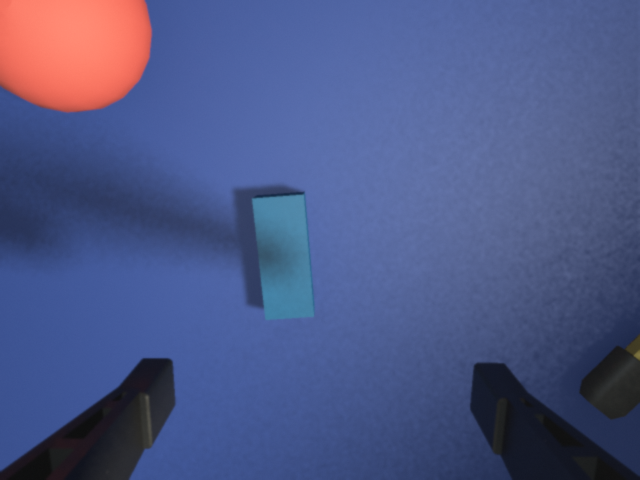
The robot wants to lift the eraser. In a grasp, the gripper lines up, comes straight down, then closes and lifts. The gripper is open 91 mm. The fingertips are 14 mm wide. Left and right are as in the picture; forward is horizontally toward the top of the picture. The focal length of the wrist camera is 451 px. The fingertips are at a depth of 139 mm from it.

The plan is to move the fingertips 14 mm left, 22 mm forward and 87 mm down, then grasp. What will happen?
It's held firmly, and lifts cleanly.

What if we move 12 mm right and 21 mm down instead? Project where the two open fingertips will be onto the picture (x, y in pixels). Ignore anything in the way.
[226, 351] and [485, 355]

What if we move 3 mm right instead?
[184, 382] and [480, 386]

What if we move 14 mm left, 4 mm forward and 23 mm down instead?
[155, 339] and [411, 343]
